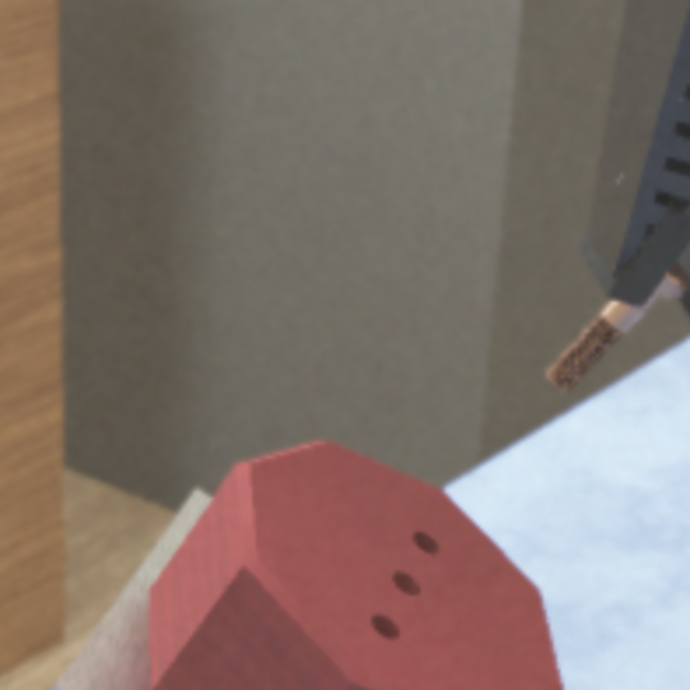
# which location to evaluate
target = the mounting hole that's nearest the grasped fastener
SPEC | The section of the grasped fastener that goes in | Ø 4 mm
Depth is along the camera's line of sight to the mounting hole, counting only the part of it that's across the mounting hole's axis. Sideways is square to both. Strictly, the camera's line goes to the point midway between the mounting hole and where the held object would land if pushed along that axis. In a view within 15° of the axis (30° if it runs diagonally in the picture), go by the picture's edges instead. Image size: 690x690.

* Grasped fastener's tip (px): (558, 381)
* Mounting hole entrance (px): (425, 543)
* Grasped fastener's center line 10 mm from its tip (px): (609, 326)
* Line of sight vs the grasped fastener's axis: 70°
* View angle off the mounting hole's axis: 61°
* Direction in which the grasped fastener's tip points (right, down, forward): [-0.57, 0.64, 0.52]
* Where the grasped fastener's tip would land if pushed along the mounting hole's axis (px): (430, 542)
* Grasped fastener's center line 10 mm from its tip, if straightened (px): (603, 323)
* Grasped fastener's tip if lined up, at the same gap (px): (554, 381)
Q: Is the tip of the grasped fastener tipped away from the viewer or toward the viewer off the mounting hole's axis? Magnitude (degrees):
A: 3° toward
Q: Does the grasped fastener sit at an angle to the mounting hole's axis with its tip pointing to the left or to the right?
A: Left
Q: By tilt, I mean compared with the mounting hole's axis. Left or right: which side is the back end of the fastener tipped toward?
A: Right
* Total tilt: 6°
